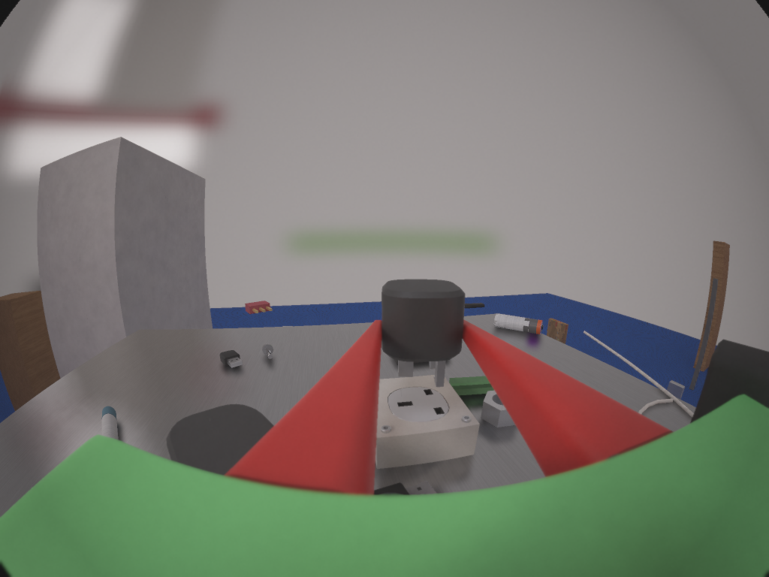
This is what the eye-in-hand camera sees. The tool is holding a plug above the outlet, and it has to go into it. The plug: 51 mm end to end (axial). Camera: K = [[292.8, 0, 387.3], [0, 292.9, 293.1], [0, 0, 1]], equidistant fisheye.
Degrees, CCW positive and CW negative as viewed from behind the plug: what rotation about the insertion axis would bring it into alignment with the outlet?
9°
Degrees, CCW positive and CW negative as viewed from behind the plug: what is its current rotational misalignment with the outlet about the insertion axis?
-9°
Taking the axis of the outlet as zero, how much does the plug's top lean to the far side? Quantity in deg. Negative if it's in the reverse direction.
0
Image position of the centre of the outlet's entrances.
[417, 402]
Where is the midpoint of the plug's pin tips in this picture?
[418, 375]
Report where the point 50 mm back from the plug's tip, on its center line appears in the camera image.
[421, 287]
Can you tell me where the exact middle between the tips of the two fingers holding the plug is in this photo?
[419, 324]
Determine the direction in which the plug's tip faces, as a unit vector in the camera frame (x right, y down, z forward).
[0.00, 0.98, 0.19]
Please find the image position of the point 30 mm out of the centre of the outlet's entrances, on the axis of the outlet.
[419, 355]
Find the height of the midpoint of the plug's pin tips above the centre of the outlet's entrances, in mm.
17.8 mm
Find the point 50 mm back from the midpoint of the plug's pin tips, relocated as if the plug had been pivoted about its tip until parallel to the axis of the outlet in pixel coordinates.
[421, 287]
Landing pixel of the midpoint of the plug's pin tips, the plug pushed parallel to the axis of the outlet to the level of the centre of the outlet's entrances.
[417, 402]
